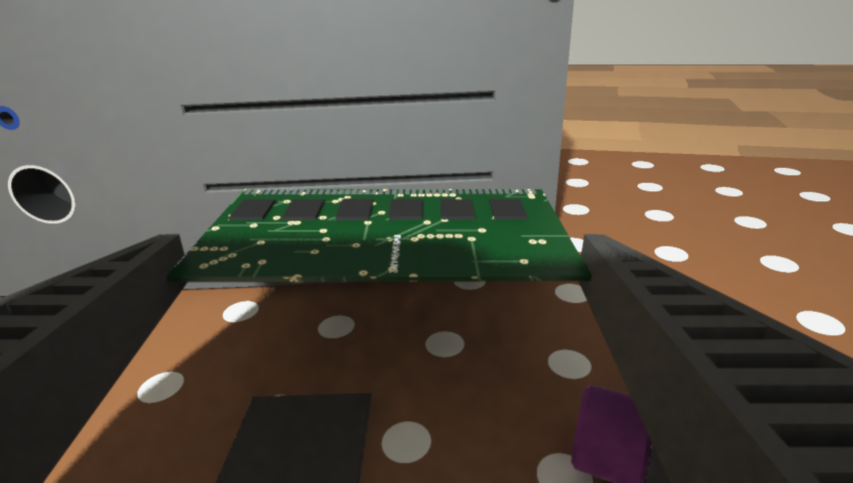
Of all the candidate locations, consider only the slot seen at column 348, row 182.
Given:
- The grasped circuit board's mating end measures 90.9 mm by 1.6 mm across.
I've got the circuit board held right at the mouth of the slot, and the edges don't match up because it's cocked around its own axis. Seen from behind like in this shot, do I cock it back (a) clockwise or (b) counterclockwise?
b
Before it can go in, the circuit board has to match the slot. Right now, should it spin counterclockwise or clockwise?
counterclockwise
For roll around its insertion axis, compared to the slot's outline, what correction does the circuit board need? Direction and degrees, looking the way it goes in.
Counterclockwise 2.5°
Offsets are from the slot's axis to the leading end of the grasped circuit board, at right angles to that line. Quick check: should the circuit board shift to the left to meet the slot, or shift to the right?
It should shift to the left.
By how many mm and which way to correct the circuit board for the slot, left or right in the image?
14.0 mm left
